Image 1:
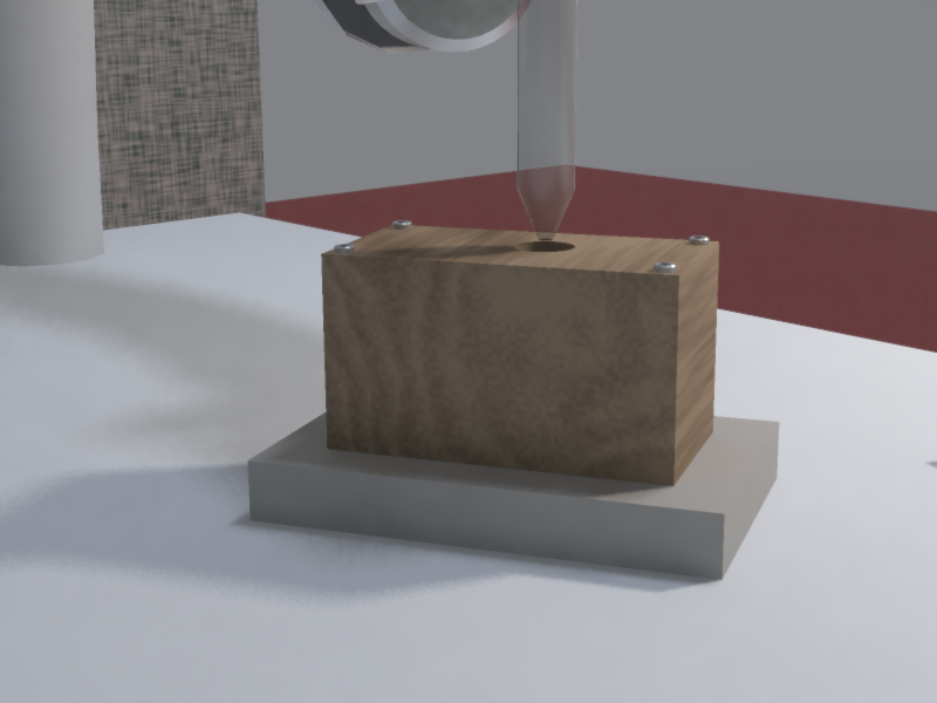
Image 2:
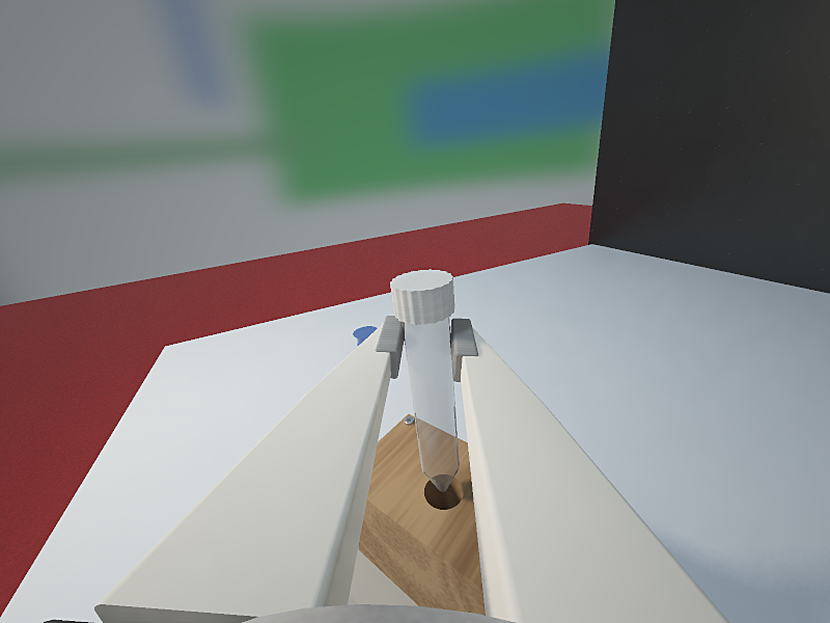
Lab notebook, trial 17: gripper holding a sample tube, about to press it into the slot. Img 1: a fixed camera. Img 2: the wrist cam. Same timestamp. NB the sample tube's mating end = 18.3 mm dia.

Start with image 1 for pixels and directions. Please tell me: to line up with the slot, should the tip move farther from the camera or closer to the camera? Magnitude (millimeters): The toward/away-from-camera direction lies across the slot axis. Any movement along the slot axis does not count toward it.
0 mm

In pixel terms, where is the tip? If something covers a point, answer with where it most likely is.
(545, 239)

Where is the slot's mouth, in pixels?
(544, 246)

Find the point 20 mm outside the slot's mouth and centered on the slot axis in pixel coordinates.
(544, 184)

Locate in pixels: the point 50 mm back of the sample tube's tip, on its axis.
(546, 81)

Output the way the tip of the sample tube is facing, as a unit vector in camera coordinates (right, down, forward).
[0.01, 0.97, 0.24]

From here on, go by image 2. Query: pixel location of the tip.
(442, 487)

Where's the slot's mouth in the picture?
(443, 491)

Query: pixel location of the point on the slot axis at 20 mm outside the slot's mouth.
(440, 462)

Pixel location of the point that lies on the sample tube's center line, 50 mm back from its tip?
(434, 408)

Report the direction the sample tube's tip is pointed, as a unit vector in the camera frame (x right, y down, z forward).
[0.10, 0.91, 0.41]

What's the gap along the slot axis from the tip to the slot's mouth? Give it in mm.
2 mm

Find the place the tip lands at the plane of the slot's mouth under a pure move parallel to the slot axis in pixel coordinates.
(443, 490)

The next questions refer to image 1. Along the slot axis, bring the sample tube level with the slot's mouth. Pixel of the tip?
(545, 246)
